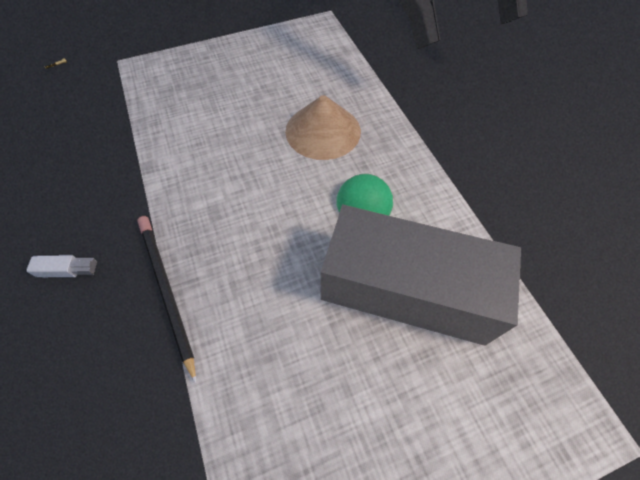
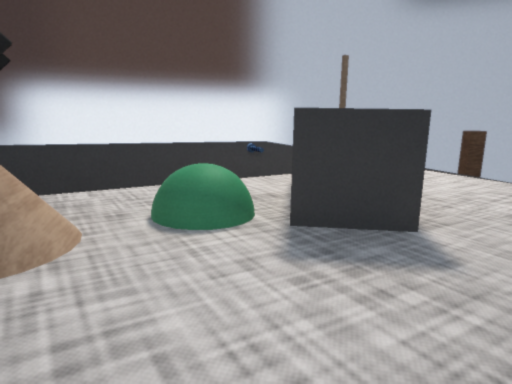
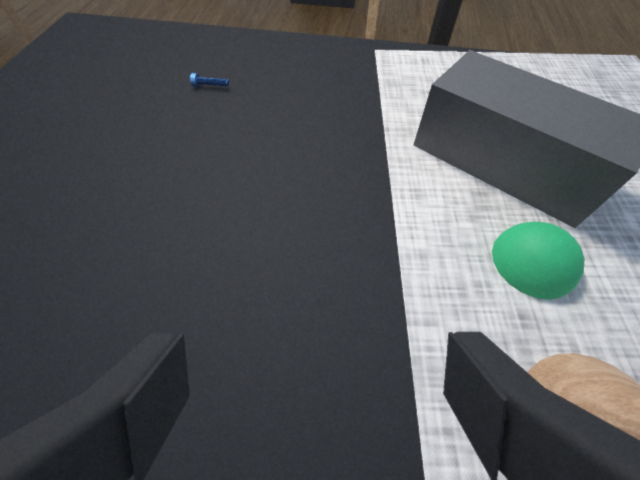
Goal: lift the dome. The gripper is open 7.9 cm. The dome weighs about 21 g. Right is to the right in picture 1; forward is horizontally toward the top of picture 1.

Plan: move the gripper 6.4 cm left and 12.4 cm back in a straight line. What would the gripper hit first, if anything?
Nothing
